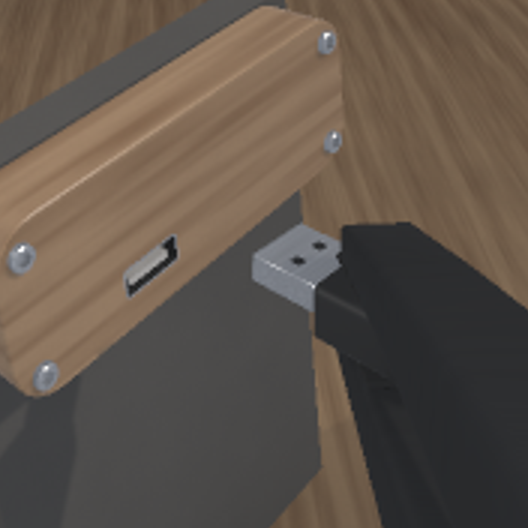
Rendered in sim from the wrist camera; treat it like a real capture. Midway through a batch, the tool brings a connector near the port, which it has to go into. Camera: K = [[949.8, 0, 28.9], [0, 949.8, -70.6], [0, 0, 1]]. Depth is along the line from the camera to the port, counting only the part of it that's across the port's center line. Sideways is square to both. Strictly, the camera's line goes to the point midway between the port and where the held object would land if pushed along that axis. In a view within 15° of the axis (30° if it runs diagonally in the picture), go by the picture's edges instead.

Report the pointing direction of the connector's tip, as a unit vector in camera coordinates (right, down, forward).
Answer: [-0.64, -0.17, 0.75]

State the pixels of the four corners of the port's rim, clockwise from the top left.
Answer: x=124, y=273, x=174, y=234, x=177, y=258, x=128, y=297

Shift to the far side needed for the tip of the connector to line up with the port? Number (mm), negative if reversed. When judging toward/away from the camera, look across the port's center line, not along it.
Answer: 7.9

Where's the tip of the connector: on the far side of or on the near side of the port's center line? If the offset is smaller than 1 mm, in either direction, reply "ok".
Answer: Near side

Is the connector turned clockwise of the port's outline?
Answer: Yes.

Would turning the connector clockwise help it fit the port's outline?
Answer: No.

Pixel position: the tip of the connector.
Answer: x=276, y=250

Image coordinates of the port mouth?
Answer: x=151, y=265

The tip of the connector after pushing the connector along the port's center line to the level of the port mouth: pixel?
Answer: x=156, y=190

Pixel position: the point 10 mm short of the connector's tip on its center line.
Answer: x=334, y=279

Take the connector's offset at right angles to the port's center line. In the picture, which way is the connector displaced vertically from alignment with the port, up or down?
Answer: Up
